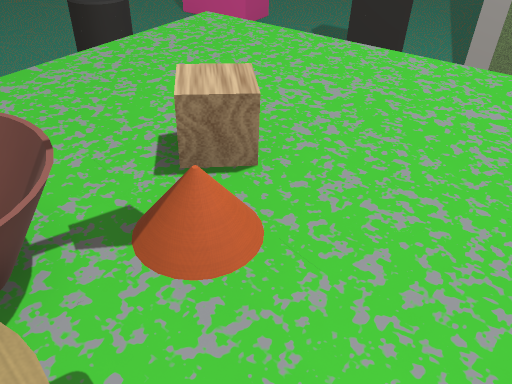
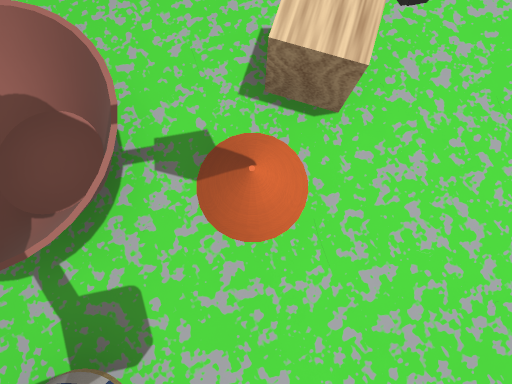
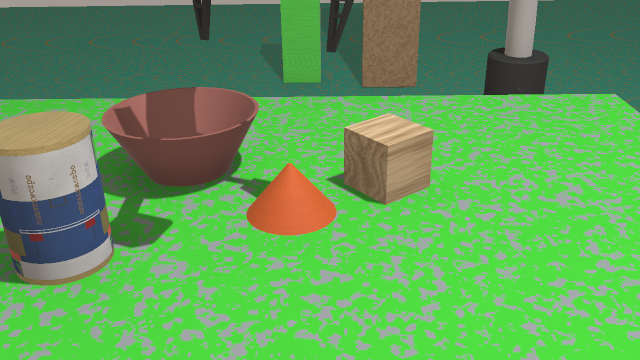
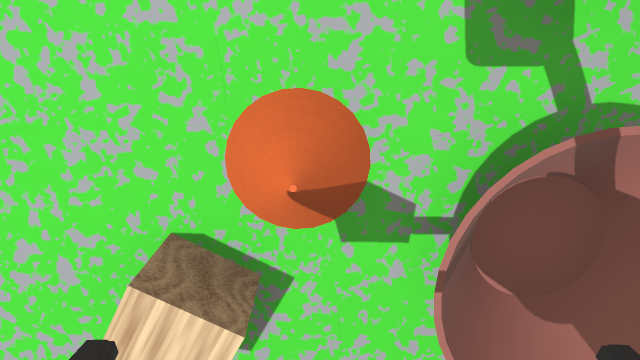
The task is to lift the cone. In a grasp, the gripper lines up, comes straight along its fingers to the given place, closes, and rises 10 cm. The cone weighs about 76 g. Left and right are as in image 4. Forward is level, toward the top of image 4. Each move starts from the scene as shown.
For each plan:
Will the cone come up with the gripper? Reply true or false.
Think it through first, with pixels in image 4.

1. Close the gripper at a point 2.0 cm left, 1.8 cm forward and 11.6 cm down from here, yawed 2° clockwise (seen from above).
Open fingertips: [180, 146] and [409, 158]
Their height above the table: 3.1 cm
Way in: clear.
The fingers overlap it by 0.9 cm from their tips.
They meet a corner or a slope.
That's too steep for friction to hold.
Answer: false

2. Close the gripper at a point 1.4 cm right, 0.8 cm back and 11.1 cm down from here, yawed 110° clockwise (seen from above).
Open fingertips: [326, 299] and [412, 100]
Their height above the table: 3.6 cm
Way in: clear.
Between the pads: nothing. They close 2.0 cm to the side of it.
Answer: false
